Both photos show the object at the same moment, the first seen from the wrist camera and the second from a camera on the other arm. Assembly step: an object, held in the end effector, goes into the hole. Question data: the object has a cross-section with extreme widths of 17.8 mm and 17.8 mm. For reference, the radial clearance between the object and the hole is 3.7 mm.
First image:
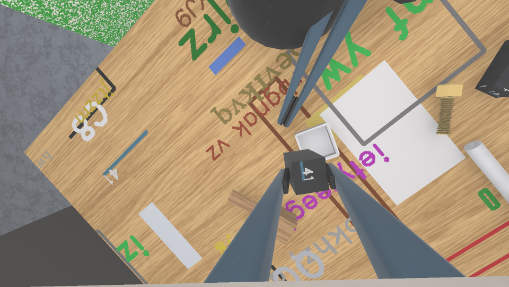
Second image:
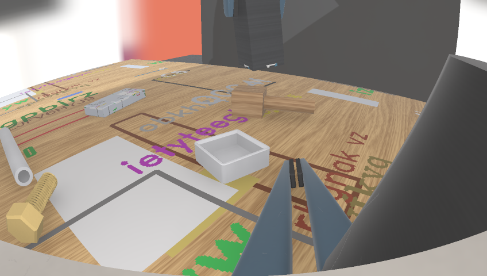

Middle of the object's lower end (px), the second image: (261, 64)
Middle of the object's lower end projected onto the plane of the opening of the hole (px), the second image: (259, 135)

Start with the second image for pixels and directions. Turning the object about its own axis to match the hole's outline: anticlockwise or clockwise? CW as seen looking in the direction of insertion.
Anticlockwise

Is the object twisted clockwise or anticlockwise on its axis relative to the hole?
Clockwise
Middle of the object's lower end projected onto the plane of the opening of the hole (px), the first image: (295, 153)
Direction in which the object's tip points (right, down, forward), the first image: [-0.01, -0.10, 0.99]

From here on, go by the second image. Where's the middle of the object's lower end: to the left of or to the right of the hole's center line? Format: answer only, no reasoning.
Right

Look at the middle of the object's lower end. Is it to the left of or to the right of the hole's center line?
Right
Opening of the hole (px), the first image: (317, 145)

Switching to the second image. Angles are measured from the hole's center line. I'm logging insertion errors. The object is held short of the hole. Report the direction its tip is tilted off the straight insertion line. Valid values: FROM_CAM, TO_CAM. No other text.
FROM_CAM

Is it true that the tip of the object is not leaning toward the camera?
Yes
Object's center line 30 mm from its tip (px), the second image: (255, 7)

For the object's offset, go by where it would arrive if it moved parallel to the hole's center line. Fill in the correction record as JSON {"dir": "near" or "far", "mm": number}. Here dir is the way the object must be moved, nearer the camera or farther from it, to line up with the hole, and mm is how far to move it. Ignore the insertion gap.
{"dir": "near", "mm": 12.0}

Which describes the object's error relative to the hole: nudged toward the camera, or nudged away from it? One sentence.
It's nudged away from the camera.
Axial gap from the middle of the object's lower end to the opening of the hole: 40.9 mm
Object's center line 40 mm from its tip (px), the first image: (310, 176)
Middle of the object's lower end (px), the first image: (297, 163)

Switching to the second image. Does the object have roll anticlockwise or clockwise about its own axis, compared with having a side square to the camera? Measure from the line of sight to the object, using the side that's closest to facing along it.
Anticlockwise
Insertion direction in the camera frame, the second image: [0.00, 0.90, 0.43]
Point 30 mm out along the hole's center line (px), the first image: (322, 150)
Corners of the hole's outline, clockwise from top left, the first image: (298, 136), (326, 126), (336, 153), (308, 163)
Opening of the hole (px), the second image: (231, 144)
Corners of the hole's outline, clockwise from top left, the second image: (199, 142), (236, 131), (264, 146), (224, 161)

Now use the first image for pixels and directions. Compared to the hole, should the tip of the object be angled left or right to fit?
Right.

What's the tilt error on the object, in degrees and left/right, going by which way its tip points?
8° left
